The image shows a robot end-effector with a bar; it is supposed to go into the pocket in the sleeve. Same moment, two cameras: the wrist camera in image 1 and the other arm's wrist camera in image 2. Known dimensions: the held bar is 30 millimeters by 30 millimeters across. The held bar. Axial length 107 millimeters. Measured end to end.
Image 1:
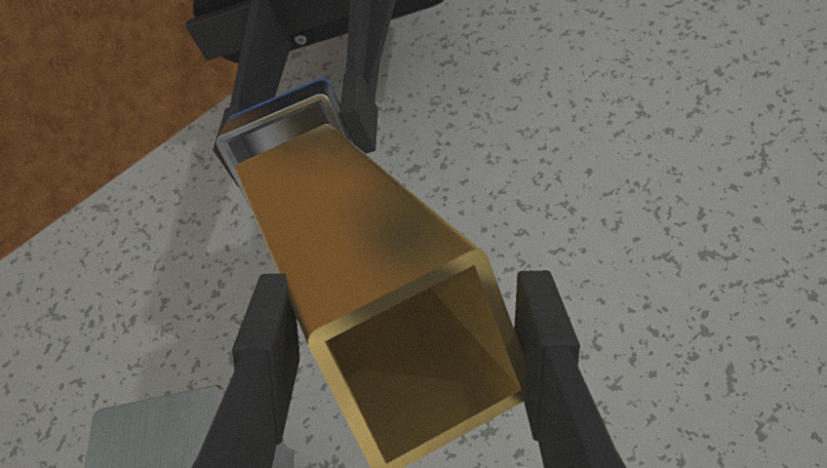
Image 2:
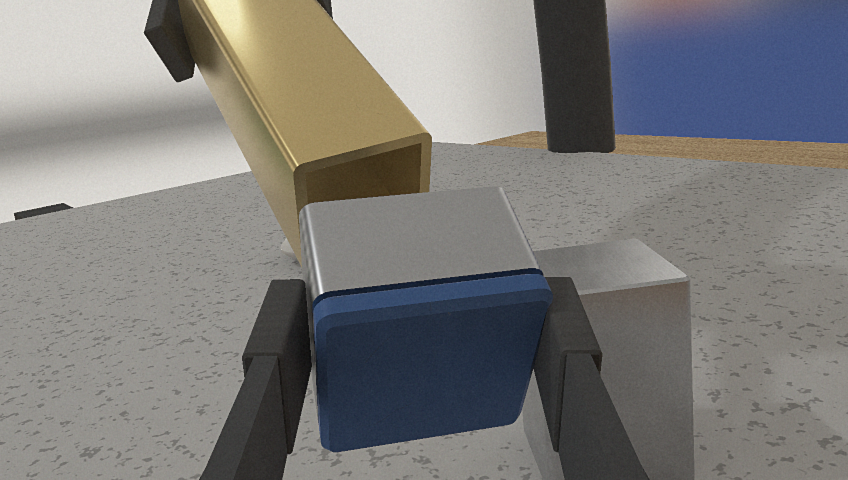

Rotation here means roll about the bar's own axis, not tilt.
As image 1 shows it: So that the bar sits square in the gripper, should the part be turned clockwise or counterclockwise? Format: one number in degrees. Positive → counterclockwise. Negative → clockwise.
-21
